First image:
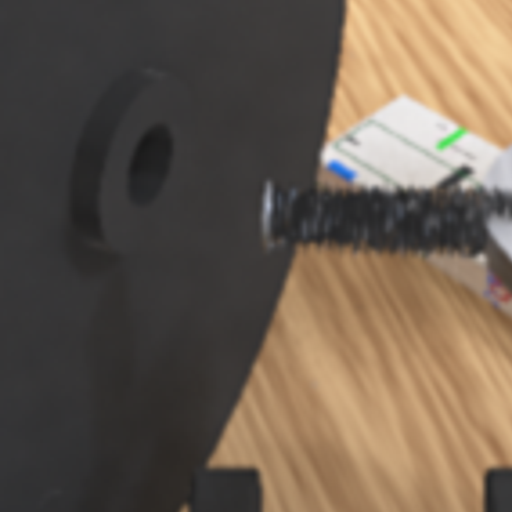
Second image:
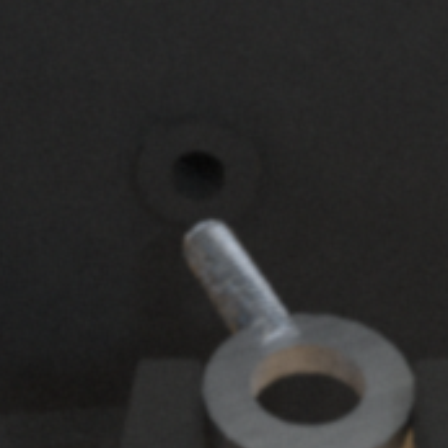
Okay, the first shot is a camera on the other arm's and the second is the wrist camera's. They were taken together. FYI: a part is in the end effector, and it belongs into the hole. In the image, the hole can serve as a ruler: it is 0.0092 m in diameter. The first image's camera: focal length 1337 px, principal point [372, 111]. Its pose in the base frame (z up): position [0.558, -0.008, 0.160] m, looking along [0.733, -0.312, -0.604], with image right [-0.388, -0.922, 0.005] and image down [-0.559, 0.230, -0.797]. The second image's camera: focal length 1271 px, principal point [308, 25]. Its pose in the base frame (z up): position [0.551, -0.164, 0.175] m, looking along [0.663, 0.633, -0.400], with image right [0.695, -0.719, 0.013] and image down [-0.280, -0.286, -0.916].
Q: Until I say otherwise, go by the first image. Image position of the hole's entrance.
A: [150, 165]
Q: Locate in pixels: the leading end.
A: [263, 216]
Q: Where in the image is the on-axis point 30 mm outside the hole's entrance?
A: [416, 244]
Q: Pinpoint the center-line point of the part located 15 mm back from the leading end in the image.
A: [405, 220]
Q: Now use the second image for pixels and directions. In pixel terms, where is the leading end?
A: [206, 241]
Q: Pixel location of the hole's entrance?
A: [198, 175]
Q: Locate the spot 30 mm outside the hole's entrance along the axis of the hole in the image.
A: [180, 285]
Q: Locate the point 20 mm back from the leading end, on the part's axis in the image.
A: [258, 320]
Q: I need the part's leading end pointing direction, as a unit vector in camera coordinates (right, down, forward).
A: [-0.43, -0.42, 0.80]
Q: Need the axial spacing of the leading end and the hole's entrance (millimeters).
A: 12
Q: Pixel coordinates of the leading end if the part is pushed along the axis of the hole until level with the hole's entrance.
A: [211, 200]
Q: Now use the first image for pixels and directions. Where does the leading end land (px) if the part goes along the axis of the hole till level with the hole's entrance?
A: [164, 187]
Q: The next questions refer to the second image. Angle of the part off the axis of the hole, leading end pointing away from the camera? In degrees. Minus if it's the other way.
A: 0.0
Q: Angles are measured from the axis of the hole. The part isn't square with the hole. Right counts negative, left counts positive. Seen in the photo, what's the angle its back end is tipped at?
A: -25.6°
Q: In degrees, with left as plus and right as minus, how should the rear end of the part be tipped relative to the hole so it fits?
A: +25.6°
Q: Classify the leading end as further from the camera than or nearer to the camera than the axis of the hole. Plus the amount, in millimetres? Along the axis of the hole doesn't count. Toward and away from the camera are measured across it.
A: 4 mm further
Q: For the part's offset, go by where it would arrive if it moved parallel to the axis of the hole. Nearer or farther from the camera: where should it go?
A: nearer
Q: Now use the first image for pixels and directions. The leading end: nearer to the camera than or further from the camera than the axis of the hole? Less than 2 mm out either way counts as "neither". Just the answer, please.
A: further
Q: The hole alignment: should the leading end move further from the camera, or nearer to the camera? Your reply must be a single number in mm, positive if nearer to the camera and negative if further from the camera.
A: 5
